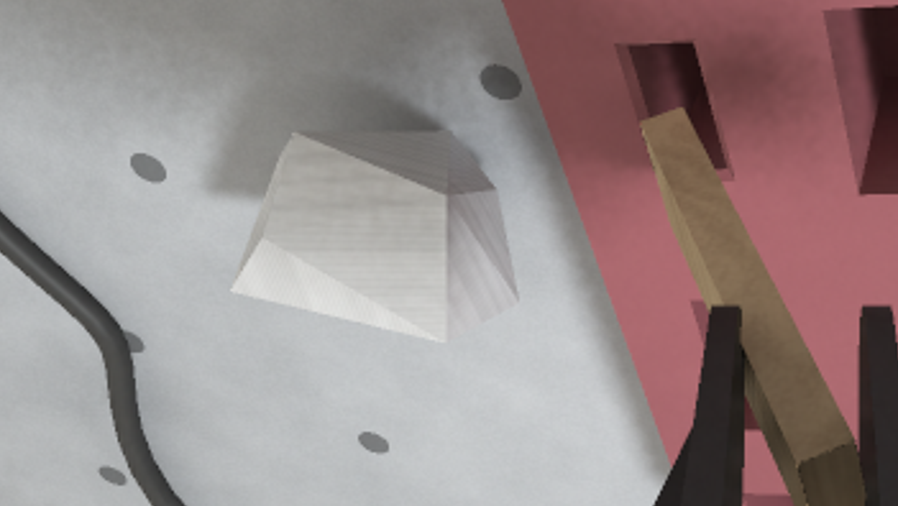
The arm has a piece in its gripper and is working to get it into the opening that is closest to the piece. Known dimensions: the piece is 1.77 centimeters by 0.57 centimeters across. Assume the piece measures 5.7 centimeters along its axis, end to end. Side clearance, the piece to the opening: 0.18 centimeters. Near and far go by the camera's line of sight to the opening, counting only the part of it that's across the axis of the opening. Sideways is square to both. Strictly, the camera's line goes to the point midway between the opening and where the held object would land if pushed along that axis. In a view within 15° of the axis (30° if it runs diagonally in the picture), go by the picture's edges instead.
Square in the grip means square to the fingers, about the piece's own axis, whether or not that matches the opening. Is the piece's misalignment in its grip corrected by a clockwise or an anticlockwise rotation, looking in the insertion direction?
Clockwise
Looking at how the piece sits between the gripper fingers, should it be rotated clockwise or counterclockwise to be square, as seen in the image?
Clockwise
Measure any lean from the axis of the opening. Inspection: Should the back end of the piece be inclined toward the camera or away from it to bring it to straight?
The back end should be inclined 14° away from the camera.
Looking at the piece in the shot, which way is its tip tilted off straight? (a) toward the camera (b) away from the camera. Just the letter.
b
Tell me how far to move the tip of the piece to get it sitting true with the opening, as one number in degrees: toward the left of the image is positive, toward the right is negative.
-27°
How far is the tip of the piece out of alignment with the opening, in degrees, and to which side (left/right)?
27 degrees, left
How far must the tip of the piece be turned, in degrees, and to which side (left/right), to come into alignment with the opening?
27 degrees, right
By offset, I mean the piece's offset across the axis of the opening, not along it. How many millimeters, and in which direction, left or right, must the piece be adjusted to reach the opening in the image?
3 mm, left
